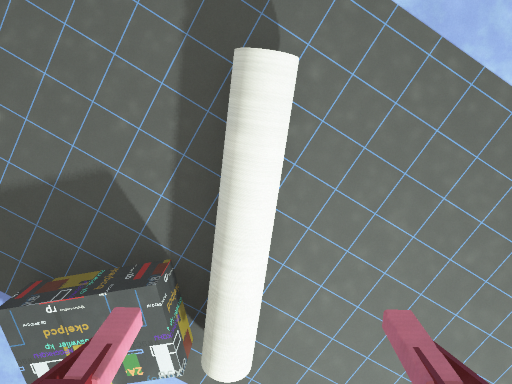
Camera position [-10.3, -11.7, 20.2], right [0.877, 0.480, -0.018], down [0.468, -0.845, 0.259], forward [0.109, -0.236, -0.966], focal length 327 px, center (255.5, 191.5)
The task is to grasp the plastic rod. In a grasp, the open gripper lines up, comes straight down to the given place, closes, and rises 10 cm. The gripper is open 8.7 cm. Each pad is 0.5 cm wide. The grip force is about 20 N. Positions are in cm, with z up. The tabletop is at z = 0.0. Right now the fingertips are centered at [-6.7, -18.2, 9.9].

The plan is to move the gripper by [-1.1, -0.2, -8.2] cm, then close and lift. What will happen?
It's held firmly, and lifts cleanly.
